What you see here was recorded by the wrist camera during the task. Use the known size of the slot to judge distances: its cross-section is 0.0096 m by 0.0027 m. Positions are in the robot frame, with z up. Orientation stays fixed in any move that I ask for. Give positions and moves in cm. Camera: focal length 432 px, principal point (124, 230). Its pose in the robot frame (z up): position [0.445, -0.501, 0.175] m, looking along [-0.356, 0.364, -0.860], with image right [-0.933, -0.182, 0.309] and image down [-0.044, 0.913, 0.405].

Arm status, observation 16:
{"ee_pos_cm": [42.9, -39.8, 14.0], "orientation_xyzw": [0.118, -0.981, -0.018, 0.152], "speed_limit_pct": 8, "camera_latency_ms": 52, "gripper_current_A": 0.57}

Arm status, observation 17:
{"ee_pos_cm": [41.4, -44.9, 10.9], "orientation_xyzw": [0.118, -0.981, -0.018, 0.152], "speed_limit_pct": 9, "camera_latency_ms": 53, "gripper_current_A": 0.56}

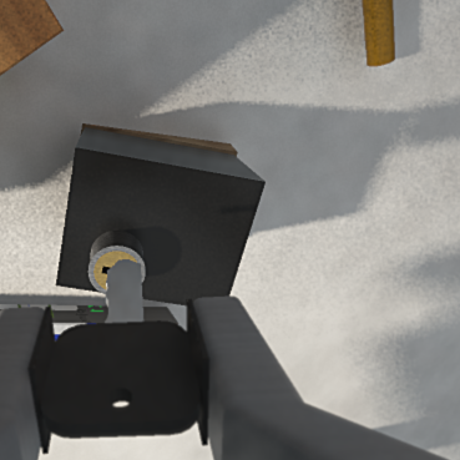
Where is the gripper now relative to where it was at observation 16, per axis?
[-1.5, -5.1, -3.1]
